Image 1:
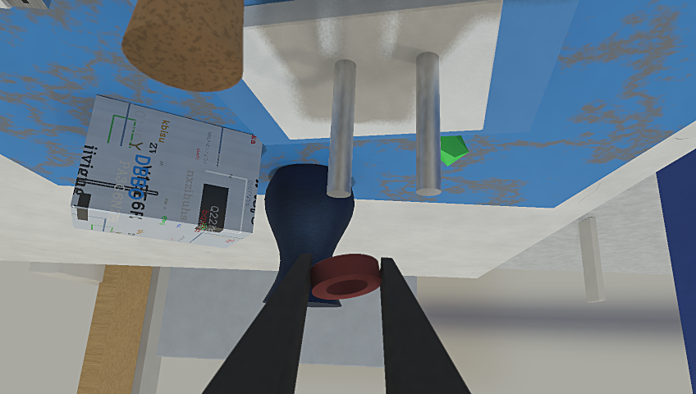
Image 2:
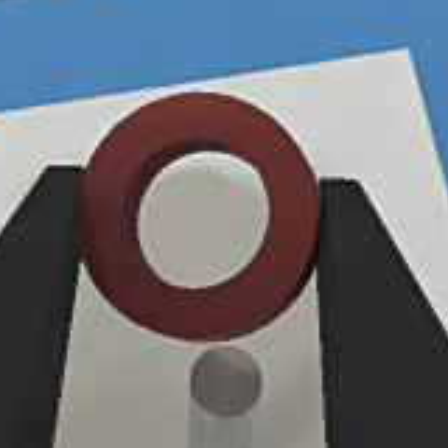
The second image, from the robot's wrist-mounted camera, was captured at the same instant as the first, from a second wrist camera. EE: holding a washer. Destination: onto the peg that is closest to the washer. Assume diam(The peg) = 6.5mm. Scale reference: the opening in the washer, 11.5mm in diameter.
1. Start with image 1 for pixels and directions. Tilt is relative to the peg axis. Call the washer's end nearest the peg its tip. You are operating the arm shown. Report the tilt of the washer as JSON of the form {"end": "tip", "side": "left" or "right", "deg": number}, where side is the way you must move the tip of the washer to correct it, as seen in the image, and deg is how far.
{"end": "tip", "side": "right", "deg": 11}
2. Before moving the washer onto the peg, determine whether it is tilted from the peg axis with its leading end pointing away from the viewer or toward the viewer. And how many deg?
13° away
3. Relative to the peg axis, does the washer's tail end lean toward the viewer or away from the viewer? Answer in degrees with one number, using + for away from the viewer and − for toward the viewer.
-13
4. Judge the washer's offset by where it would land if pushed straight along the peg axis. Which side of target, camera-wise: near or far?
Far.
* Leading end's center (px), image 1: (344, 267)
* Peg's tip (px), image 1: (338, 194)
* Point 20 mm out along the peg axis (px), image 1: (334, 268)
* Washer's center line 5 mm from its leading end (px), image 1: (346, 284)
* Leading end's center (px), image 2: (207, 222)
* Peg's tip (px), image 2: (226, 381)
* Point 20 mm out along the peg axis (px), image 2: (234, 312)
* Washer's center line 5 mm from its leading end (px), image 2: (196, 213)
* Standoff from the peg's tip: 19 mm
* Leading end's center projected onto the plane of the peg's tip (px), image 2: (203, 294)
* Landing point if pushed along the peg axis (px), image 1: (347, 203)
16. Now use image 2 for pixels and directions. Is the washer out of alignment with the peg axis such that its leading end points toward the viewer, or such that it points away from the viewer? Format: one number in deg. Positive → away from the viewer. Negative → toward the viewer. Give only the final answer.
14
